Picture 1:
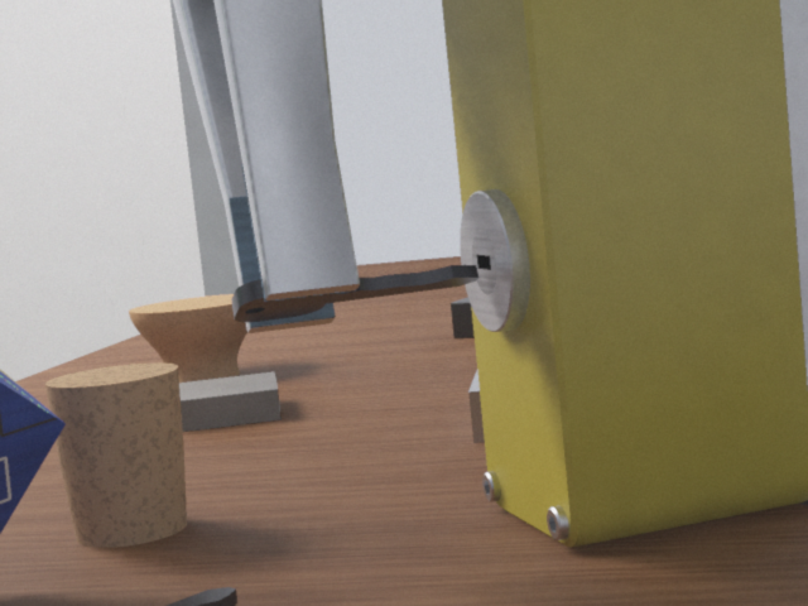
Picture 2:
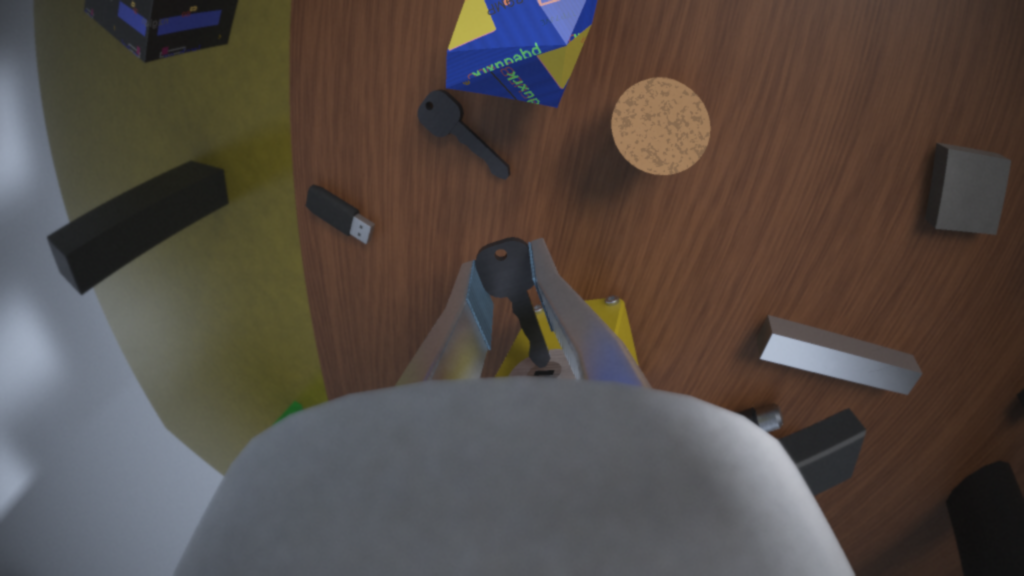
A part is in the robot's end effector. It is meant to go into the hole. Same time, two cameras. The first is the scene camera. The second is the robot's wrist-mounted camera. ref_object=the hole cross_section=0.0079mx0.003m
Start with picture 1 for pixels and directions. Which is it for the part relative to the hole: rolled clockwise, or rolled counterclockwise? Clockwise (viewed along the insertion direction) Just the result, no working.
counterclockwise
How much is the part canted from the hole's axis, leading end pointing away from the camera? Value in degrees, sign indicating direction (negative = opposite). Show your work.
If it were straight, the part would be seen about 70° from end-on
It's seen about 70° from end-on
Its rear end leans 70 - 70 = 0°
Answer: 0
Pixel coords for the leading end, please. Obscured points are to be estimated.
(476, 273)
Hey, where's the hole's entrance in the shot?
(484, 262)
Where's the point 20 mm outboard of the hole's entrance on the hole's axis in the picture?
(392, 274)
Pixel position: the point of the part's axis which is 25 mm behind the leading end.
(360, 288)
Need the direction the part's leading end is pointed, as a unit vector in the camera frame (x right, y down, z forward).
[0.95, -0.13, 0.28]
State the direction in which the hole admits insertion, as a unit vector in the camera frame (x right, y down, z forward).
[0.95, -0.13, 0.29]
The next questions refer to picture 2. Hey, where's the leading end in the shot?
(542, 365)
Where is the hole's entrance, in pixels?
(544, 373)
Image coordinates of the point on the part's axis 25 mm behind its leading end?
(522, 309)
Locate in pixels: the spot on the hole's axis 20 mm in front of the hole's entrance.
(527, 329)
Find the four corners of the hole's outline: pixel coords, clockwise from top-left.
(535, 370), (554, 369), (552, 375), (533, 376)
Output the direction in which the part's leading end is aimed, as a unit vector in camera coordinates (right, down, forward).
[0.32, 0.85, 0.41]
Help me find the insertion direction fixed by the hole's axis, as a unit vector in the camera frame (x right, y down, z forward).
[0.32, 0.85, 0.41]
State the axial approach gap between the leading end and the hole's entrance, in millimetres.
2.1 mm
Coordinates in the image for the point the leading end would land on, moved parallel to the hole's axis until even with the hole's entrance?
(544, 369)
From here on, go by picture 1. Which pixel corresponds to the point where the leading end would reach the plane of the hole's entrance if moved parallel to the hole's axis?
(485, 272)
